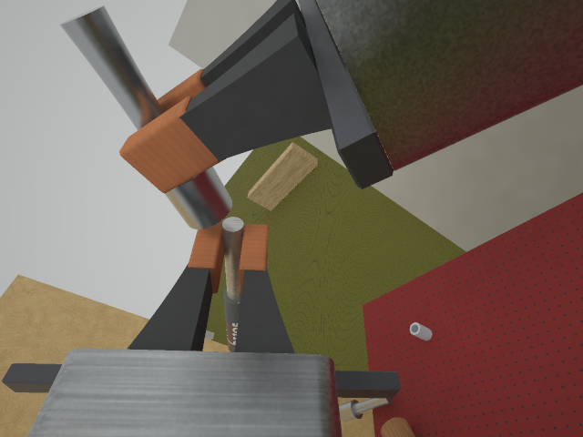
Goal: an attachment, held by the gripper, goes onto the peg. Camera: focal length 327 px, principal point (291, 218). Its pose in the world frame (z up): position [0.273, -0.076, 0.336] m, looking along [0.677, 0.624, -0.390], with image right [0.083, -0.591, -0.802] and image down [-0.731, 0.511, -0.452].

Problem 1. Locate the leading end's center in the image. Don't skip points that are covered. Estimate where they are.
(209, 211)

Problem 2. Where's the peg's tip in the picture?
(232, 224)

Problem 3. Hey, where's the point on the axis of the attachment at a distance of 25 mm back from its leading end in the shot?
(178, 163)

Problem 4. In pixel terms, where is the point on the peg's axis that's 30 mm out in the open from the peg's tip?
(230, 167)

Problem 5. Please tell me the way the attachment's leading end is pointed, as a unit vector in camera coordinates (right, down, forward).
[0.29, 0.69, 0.66]

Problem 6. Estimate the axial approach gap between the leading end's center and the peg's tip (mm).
8.2

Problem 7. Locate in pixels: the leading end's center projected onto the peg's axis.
(232, 210)

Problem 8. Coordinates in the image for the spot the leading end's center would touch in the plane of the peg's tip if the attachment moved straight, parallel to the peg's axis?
(211, 225)

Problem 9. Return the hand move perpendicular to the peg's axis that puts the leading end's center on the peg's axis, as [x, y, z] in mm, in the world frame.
[2.3, -4.6, -7.8]

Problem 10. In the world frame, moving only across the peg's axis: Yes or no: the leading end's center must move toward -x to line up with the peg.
No

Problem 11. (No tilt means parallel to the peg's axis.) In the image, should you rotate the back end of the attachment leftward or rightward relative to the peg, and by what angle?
Rightward, 22°

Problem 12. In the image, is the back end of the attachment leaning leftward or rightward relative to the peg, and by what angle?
Leftward, 22°

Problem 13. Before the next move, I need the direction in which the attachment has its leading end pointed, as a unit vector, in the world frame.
[-0.03, 0.60, -0.80]

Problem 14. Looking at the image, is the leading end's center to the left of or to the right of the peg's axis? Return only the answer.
Left

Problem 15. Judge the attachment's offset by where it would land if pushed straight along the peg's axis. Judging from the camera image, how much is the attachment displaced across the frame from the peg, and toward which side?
9.4 mm toward the left
